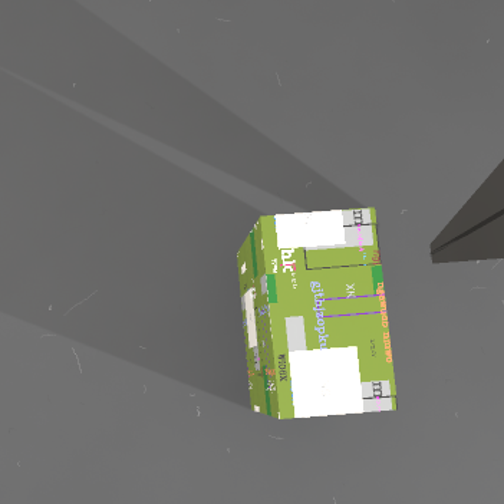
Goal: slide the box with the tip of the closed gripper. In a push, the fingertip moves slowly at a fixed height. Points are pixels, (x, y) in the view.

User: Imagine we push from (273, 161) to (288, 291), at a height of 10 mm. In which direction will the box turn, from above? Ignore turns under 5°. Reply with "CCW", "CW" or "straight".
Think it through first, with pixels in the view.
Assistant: In the view, it goes mostly down.
The center of mass is at (305, 320). Projected to the push's height, it's at (293, 325).
The push's line passes through the center of mass.
Pushing down, through the center of mass, slides it with almost no turn.
Answer: straight
